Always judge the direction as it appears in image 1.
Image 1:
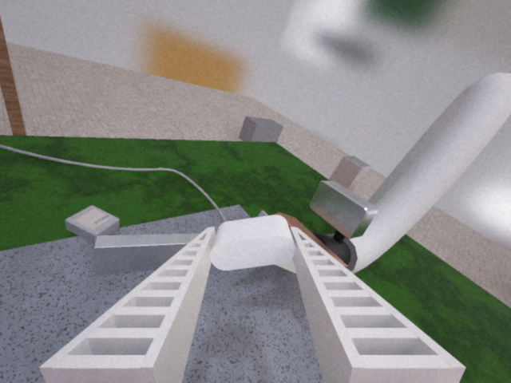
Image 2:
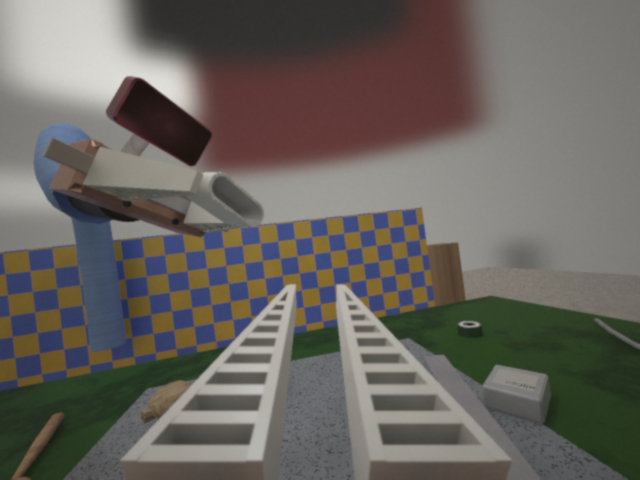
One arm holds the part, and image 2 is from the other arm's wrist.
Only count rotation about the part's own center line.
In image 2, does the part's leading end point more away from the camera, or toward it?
toward

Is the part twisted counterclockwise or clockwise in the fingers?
counterclockwise

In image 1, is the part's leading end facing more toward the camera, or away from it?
away
